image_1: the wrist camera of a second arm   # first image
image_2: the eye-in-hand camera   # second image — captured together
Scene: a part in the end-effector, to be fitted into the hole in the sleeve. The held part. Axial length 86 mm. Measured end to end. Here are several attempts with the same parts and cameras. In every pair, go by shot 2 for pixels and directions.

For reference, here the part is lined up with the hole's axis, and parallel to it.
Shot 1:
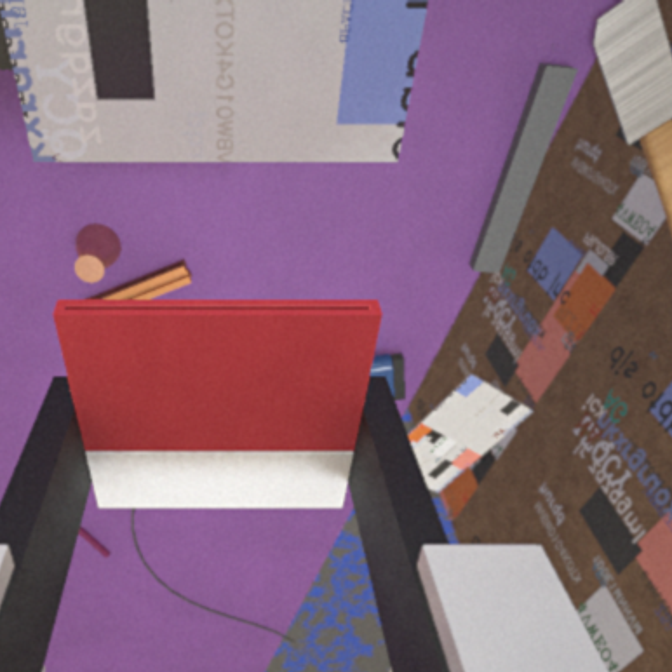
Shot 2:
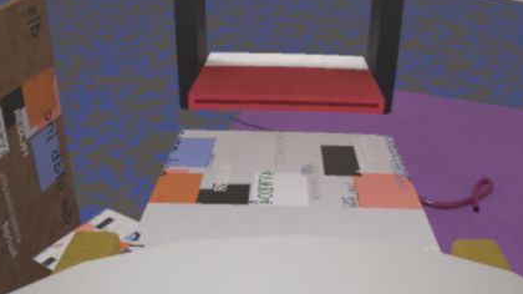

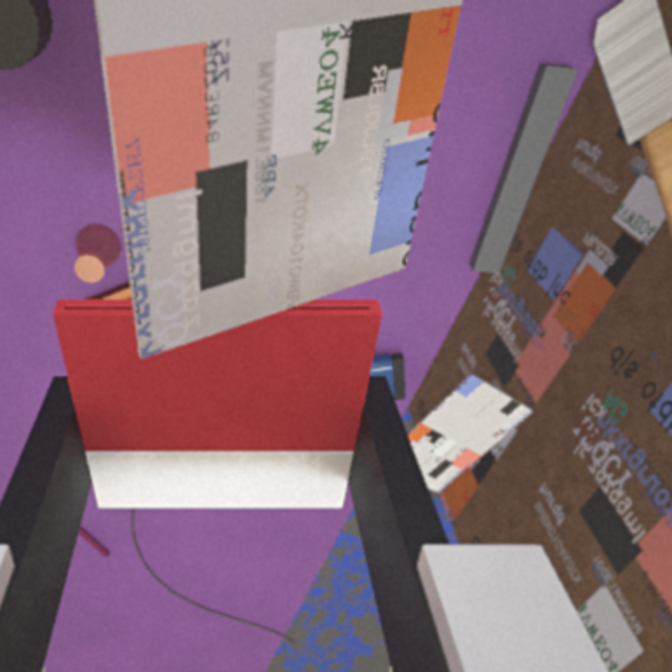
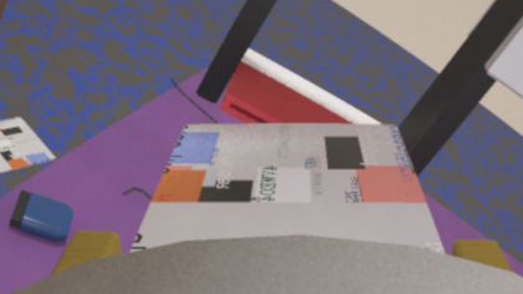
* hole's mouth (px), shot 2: (320, 154)
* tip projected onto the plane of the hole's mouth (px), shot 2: (290, 121)
